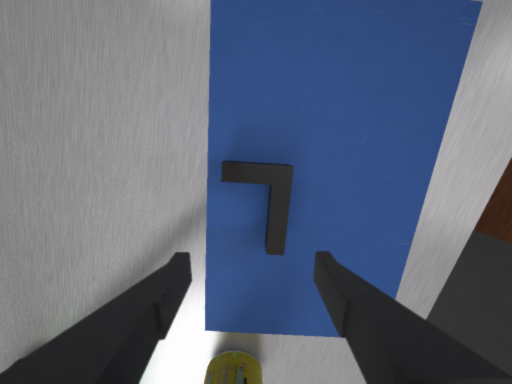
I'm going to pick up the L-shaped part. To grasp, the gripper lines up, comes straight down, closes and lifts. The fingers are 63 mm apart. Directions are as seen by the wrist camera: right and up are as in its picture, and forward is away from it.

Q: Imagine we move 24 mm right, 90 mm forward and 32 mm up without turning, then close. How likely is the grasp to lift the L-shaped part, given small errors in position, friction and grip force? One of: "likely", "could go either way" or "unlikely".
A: likely

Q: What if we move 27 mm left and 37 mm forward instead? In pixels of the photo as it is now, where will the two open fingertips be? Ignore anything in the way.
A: (171, 245) and (259, 245)

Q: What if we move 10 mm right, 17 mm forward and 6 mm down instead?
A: (217, 264) and (321, 264)

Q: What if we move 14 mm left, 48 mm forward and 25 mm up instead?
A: (194, 208) and (276, 208)
